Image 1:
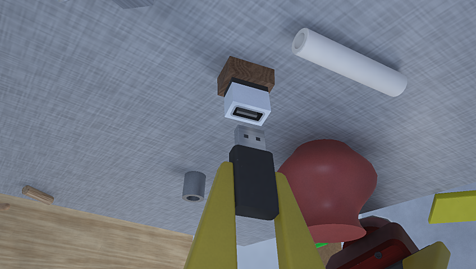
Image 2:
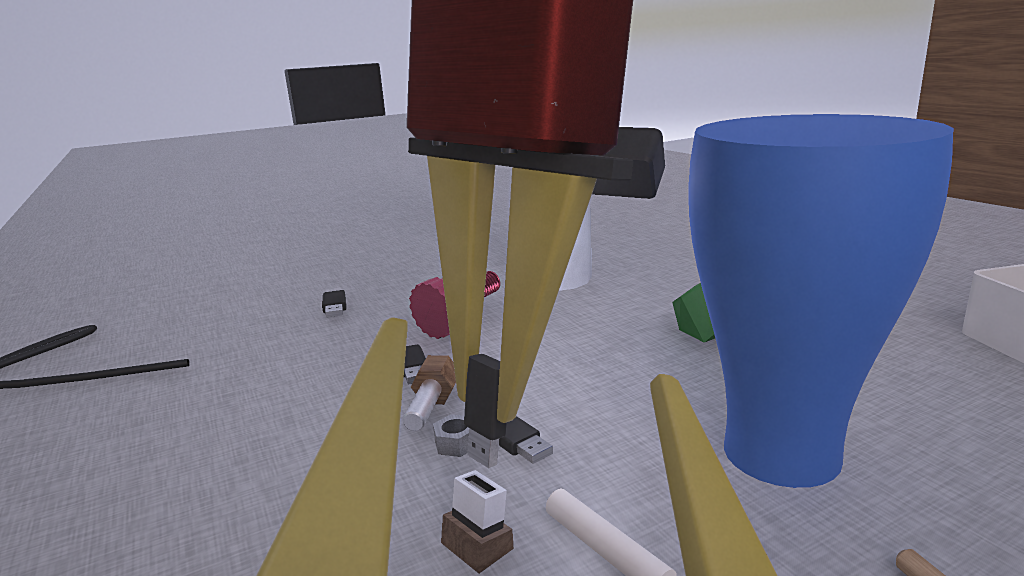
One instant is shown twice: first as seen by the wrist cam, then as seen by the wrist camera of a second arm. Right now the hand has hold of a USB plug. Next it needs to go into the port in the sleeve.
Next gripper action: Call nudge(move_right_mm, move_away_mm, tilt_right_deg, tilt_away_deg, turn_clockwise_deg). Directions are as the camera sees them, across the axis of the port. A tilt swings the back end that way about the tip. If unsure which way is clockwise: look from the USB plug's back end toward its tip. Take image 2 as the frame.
nudge(0.0, 0.0, 0, 0, 0)
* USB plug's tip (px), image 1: (249, 130)
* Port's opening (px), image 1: (247, 114)
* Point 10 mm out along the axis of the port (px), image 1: (249, 131)
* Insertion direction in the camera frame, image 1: [-0.04, -0.75, 0.66]
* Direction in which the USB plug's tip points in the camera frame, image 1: [-0.04, -0.76, 0.65]
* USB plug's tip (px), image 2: (482, 460)
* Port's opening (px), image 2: (480, 483)
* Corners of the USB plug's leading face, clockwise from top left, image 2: (467, 455), (476, 452), (497, 465), (488, 468)
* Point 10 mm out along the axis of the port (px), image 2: (482, 459)
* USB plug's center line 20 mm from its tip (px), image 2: (485, 409)
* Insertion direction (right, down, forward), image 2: [-0.08, 0.97, 0.23]
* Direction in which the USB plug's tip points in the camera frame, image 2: [-0.08, 0.97, 0.23]
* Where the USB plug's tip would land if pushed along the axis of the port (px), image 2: (480, 484)
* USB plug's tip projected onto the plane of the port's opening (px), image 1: (247, 114)
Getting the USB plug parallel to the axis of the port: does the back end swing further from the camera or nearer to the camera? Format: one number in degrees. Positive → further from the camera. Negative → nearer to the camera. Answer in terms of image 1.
0
